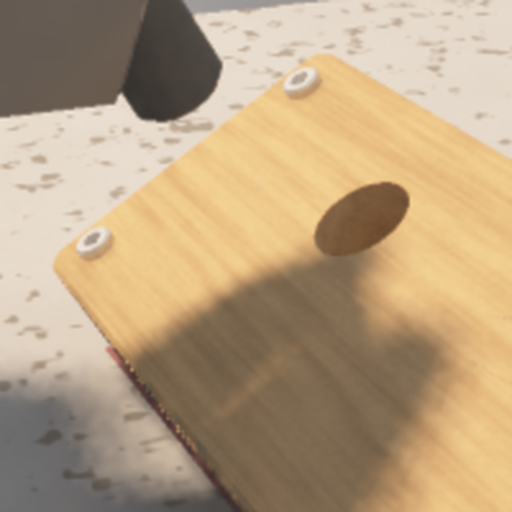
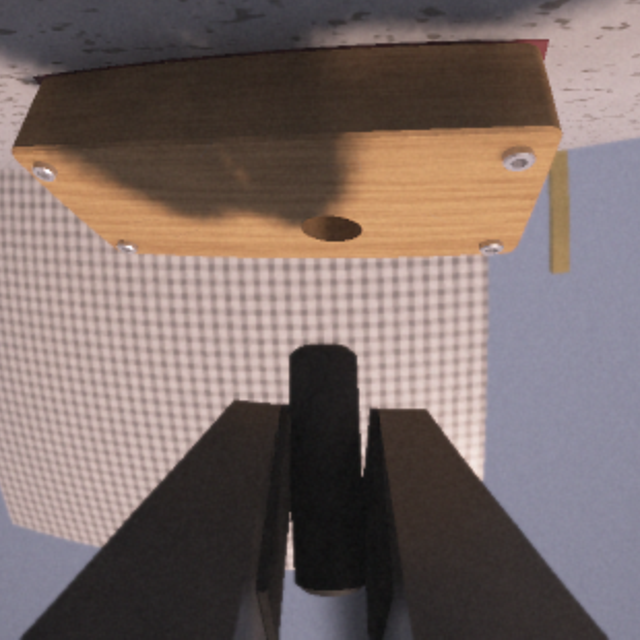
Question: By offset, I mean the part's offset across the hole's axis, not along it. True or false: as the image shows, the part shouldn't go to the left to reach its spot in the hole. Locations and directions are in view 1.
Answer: True
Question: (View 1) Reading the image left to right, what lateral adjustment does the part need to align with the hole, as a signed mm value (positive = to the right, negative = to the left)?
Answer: +7.8 mm
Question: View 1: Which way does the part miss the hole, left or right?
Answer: left
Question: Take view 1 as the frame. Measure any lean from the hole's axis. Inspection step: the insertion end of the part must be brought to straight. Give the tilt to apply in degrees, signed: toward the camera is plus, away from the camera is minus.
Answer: -3.7°
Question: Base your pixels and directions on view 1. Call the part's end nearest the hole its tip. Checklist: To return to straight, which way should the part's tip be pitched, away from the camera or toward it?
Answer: The tip should be pitched 3.7° away from the camera.
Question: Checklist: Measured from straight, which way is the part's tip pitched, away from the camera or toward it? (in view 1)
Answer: The tip is pitched 3.7° toward the camera.
